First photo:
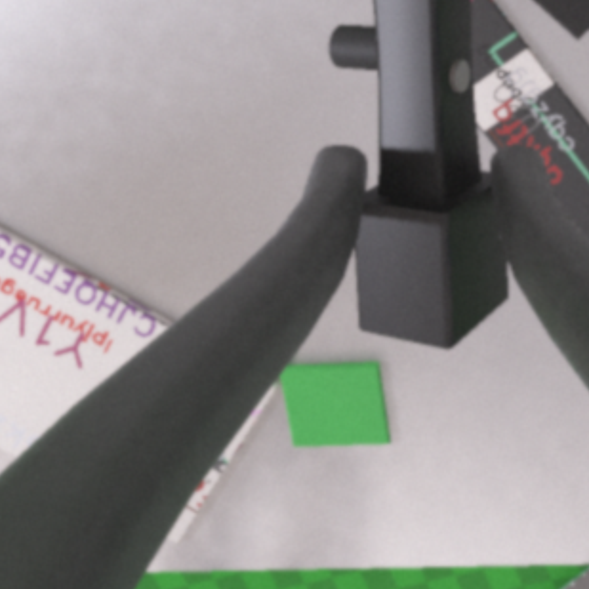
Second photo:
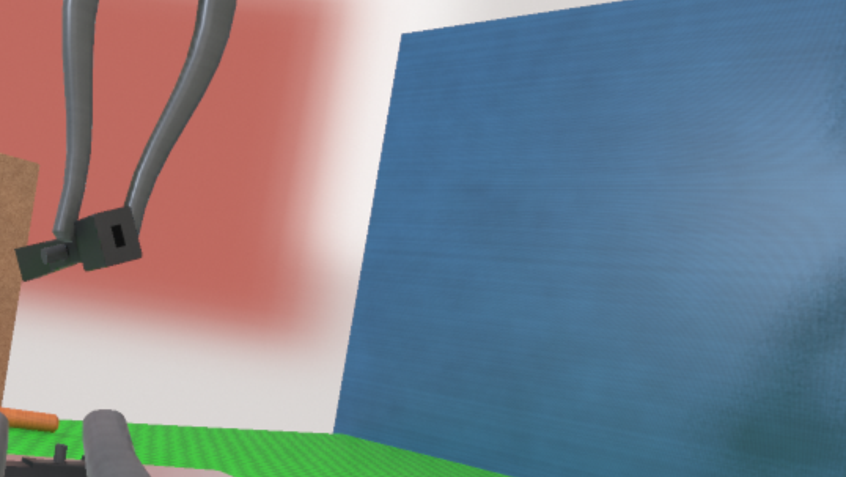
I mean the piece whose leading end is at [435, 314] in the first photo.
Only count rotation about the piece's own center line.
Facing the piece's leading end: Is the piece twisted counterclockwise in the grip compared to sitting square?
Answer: yes
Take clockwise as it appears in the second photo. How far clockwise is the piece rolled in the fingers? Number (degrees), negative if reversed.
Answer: -29.2
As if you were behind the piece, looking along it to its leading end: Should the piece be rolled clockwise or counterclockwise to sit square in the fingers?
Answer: counterclockwise
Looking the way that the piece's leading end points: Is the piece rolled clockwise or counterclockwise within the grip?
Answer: clockwise
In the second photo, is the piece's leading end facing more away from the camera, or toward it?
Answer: toward
